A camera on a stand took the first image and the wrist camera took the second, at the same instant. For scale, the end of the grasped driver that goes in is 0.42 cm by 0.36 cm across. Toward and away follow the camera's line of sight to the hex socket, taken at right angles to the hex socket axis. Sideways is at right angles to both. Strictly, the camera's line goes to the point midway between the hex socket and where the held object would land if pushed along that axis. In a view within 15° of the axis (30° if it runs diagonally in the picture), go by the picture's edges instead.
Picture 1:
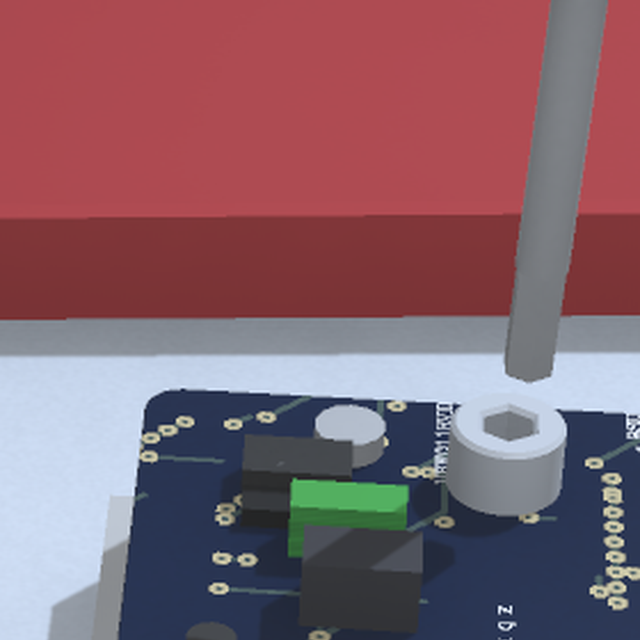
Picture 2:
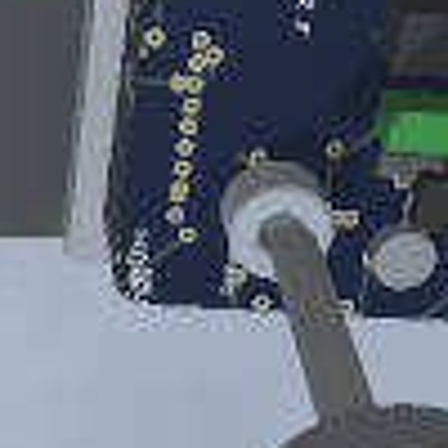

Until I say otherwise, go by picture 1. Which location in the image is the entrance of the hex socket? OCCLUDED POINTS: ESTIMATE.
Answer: (508,422)
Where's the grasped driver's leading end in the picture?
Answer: (527,370)
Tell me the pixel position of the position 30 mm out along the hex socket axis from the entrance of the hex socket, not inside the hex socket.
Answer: (540,103)
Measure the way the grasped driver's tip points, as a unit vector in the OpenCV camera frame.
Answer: [0.01, 0.80, 0.60]
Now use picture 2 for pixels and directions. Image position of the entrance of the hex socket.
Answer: (282,235)
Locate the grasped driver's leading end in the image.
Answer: (292,243)
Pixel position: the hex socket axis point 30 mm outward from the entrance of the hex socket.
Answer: (350,419)
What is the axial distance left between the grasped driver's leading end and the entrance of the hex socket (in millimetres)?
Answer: 7.1 mm
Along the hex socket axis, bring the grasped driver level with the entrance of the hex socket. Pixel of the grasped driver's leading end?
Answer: (278,206)
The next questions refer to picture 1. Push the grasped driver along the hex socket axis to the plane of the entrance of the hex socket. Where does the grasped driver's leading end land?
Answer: (520,443)
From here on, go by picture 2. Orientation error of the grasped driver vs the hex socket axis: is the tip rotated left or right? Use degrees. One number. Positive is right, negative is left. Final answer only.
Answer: 1
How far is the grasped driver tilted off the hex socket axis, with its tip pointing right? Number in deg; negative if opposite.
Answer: 1
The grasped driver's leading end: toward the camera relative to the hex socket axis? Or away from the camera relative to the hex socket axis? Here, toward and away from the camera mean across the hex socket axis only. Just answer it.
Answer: toward
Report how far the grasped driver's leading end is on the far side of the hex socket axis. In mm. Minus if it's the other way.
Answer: -2.9
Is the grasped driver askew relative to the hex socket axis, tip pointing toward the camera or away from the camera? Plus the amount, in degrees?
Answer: away, 1°
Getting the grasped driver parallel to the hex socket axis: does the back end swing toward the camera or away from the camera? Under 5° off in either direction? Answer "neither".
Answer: neither
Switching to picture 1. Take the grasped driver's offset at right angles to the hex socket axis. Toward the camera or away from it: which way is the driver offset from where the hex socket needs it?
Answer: Toward
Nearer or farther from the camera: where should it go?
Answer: farther
